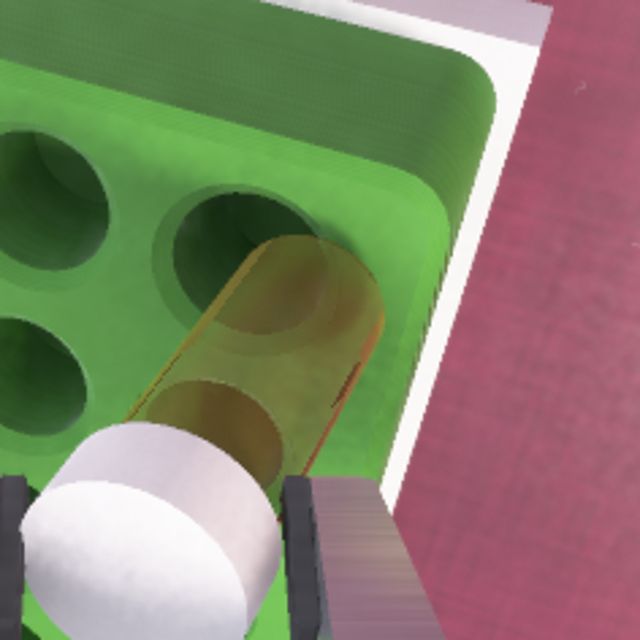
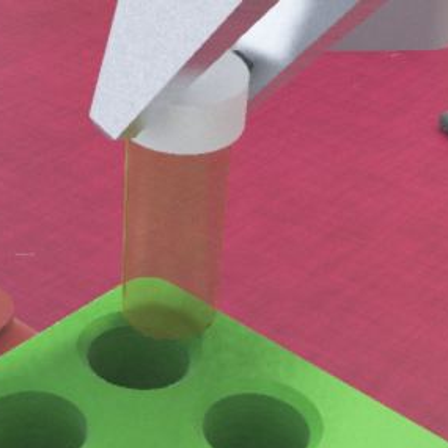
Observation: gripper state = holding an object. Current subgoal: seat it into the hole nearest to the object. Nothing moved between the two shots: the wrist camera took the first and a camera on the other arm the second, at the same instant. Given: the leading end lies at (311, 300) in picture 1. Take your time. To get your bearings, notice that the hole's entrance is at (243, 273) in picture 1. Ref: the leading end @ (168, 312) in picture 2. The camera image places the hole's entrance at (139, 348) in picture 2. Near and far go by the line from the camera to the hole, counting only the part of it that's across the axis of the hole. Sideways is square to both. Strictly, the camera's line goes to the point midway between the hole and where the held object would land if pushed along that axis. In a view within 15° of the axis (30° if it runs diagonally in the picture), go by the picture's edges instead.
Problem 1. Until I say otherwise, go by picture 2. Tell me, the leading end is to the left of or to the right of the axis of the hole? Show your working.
Leading end at (168, 312), hole at (139, 348)
Gap along the axis ≈ 3.0 mm
Pushed straight in, it lands at (167, 325)
Its miss has a component of 25.0 px to the right
Scale that way ≈ 5.48 px/mm
Offset = 25.0 / 5.48 = 4.6 mm
=> right
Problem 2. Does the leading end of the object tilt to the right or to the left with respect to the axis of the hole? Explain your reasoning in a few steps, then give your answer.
Leading end at (168, 312)
30 mm back along its center line: (176, 176)
If it were straight, that would be at (182, 171)
The difference has a component of 5.2 px to the left
At about 5.97 px/mm, that's 5.2 / 5.97 = 0.9 mm
Its tail end leans asin(0.9 / 30) = 2° that way, so its leading end points to the right
=> right
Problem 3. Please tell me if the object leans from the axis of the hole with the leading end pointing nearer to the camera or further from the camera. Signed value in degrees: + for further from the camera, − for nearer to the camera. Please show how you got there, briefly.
If it were straight, the object would be seen about 53° from end-on
It's seen about 50° from end-on
Its tail end leans 53 - 50 = 3° nearer to the camera, so its leading end points further from the camera
=> 3
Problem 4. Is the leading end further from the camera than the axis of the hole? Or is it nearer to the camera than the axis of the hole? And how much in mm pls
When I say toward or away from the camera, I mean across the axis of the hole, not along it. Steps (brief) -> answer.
Picture 2: leading end at (168, 312), hole at (139, 348)
Picture 1: leading end at (311, 300), hole at (243, 273)
Let g be the gap along the axis, d the offset away from picture 2's camera, and s the offset to the right in picture 2
s ≈ 4.6 mm
In picture 2 it looks 7.0 mm out along the axis: 0.78 g + 0.63 d - 0.01 s = 7.0
In picture 1 it looks -1.3 mm out along the axis: 0.55 g - 0.69 d + 0.48 s = -1.3
Solving: g = 3.0 mm, d = 7.5 mm
=> 7.5 mm further
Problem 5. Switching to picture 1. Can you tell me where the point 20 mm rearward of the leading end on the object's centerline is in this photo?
(250, 394)
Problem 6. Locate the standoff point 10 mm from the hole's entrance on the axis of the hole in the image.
(217, 316)
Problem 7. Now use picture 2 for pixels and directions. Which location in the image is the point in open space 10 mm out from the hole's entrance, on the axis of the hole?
(143, 304)
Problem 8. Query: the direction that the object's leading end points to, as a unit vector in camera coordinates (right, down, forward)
[-0.08, 0.73, 0.68]
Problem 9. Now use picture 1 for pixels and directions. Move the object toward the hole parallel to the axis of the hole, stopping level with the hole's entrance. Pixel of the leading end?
(318, 287)
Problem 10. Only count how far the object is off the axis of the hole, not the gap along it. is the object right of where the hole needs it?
yes
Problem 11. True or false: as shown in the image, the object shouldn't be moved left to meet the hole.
False
